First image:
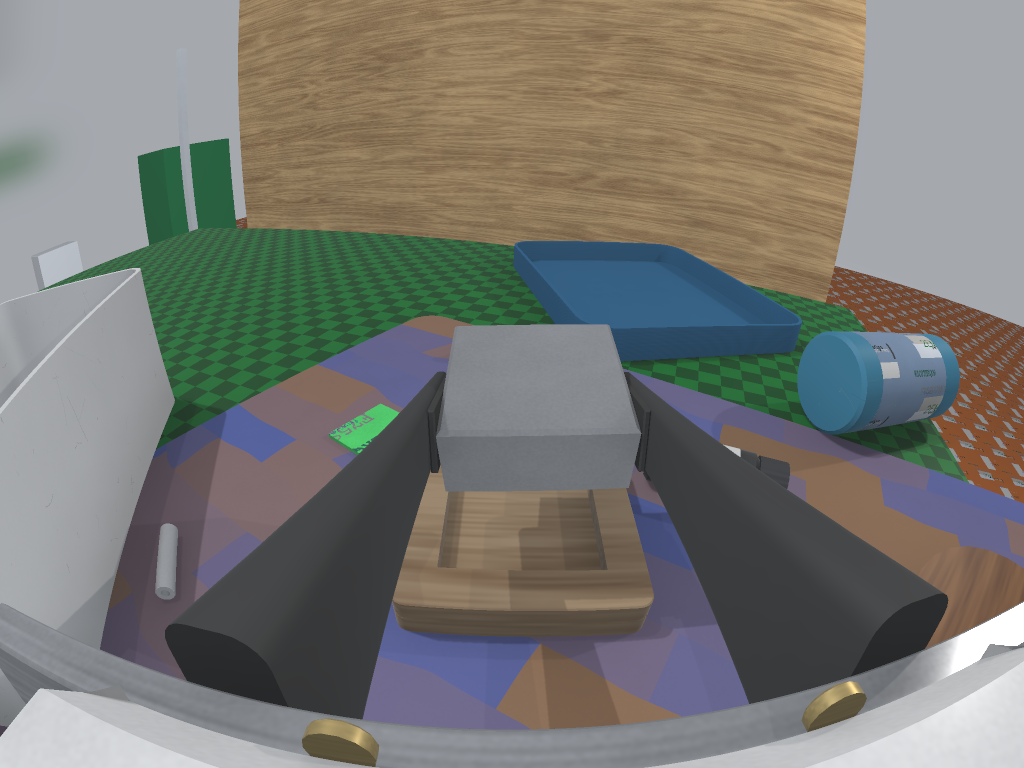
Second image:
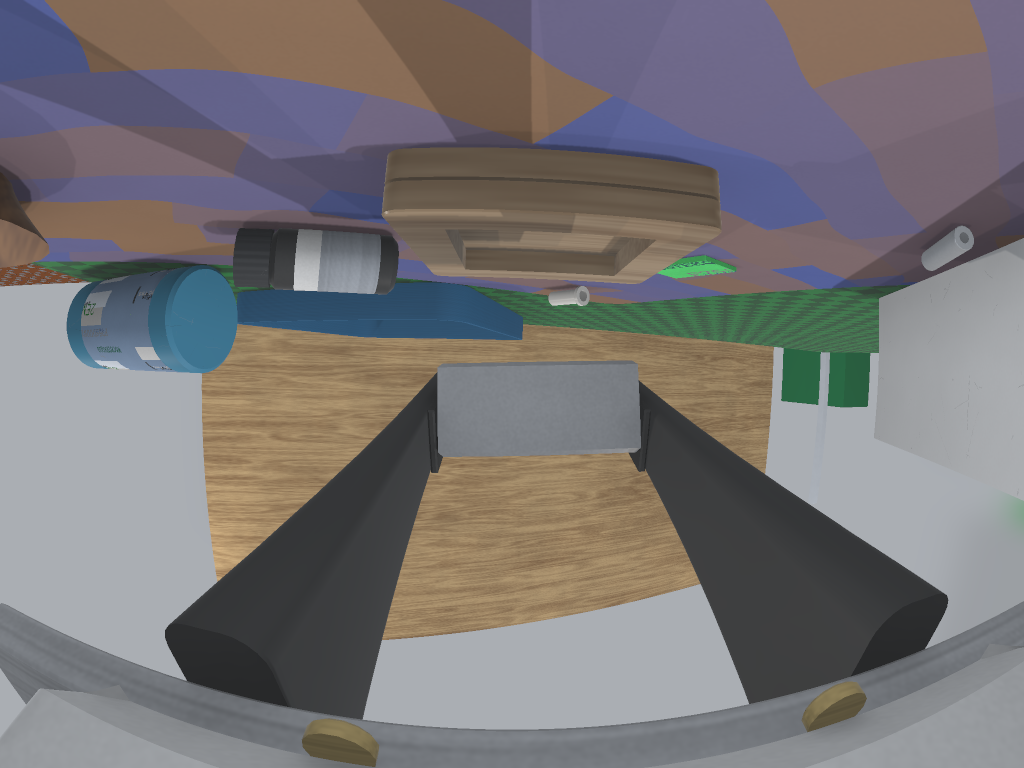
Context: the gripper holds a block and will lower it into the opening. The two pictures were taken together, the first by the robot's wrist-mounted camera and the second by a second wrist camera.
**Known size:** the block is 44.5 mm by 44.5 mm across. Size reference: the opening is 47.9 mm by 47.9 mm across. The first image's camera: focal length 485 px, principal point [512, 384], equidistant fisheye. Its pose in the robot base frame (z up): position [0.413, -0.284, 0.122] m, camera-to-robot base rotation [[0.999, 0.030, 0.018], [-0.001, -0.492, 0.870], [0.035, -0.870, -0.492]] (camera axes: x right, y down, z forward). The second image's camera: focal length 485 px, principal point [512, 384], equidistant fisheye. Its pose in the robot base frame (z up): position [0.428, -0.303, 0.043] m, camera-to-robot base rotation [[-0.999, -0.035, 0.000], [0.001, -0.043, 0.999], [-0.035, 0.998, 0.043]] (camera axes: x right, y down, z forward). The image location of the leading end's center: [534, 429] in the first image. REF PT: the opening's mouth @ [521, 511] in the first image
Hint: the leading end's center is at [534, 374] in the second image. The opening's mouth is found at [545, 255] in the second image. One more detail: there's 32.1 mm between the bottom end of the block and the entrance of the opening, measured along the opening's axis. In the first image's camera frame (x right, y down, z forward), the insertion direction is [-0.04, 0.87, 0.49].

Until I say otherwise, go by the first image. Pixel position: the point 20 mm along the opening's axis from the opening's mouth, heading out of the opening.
[525, 462]

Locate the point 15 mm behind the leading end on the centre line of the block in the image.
[535, 387]

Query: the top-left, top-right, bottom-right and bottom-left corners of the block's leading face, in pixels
[463, 383], [600, 381], [623, 487], [450, 490]

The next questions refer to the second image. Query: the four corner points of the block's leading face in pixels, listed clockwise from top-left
[442, 363], [632, 360], [599, 382], [462, 384]

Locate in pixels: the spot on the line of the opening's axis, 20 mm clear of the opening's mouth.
[543, 328]

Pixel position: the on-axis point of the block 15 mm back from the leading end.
[535, 431]

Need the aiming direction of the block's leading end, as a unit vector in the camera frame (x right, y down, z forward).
[-0.02, -0.99, 0.11]

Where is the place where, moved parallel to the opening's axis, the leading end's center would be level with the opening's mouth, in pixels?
[538, 254]

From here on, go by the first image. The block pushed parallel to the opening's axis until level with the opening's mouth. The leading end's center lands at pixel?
[528, 513]

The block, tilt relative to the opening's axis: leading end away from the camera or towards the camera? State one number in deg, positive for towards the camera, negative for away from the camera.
-9

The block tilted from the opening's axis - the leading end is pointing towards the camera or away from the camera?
away

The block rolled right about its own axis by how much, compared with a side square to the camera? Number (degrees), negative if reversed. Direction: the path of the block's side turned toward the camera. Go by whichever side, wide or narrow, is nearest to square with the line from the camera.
3

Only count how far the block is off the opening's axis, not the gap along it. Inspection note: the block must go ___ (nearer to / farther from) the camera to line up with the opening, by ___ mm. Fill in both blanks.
Farther from, 1 mm

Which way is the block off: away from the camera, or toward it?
toward

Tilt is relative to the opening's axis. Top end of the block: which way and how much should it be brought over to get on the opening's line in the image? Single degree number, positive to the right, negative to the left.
2°

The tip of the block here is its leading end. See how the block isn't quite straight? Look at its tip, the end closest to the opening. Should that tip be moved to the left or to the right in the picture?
Left

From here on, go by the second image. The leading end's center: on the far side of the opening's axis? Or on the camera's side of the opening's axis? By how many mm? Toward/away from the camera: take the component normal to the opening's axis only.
1 mm to the camera's side

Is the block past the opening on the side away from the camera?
No
